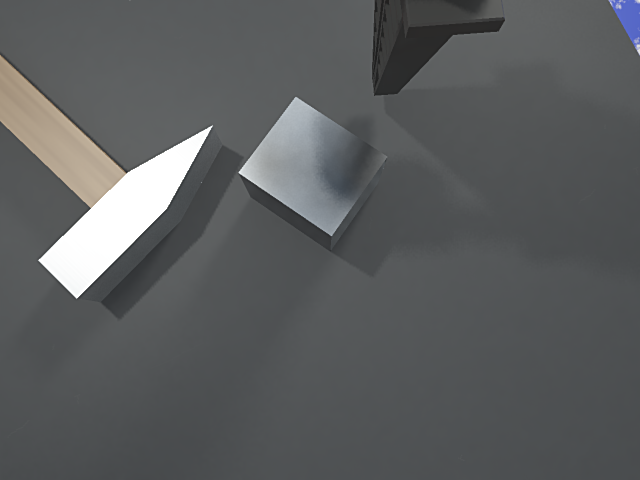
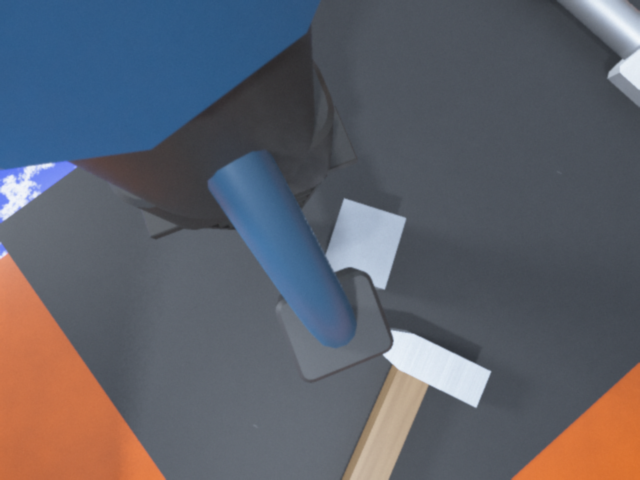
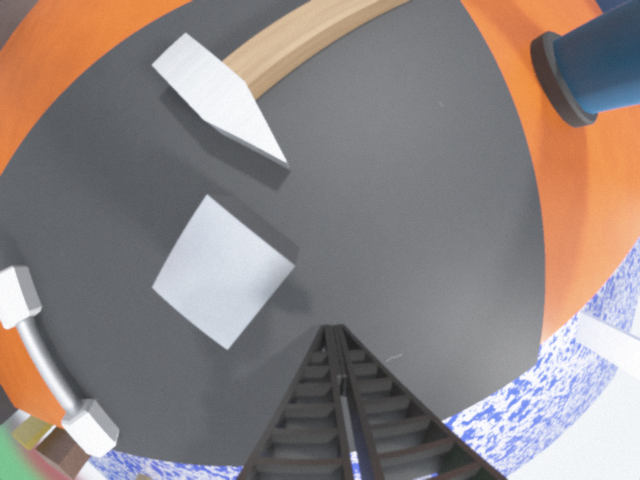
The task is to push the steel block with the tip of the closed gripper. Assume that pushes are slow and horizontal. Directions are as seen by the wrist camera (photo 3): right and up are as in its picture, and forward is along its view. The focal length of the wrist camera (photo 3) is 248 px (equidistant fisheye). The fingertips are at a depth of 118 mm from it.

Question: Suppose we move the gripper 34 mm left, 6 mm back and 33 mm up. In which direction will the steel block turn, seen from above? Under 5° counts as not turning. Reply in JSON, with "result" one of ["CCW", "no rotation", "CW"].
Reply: {"result": "CCW"}
